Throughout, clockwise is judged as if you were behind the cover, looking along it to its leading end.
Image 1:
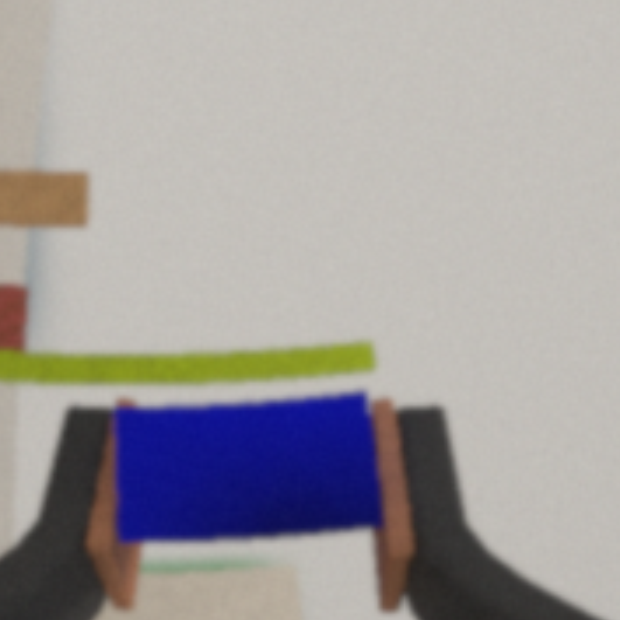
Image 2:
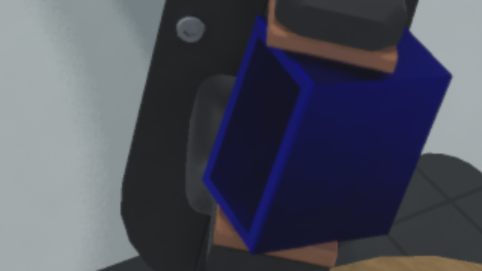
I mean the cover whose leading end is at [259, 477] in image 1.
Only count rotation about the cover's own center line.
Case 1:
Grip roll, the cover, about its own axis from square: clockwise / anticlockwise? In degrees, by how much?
Anticlockwise, 4 deg
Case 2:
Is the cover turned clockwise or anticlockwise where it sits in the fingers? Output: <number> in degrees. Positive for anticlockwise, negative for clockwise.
4
